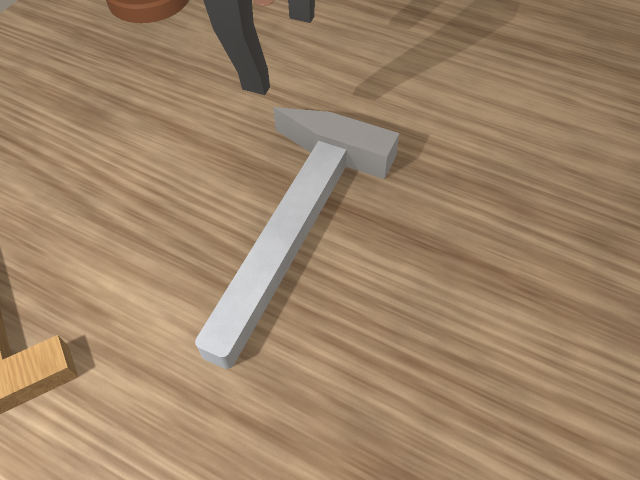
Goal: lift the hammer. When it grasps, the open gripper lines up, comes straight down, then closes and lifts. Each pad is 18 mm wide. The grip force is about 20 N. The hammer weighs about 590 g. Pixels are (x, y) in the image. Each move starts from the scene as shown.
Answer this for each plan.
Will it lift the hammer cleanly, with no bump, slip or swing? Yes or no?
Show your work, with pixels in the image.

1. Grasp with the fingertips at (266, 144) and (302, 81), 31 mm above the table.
Way in: clear.
Between the pads: nothing. They close 3 mm short of it.
Answer: No

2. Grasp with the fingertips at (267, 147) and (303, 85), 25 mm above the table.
Way in: clear.
The fingers overlap it by 4 mm from their tips.
Width at the pads: 12 mm
Once gripped, the pads press on it about 15° from head-on.
Weight: about 590 g
Center of mass: (336, 150), 53 mm horizontally from the middle of where it's gripped
That's more twist than the pads can resist.
Answer: No
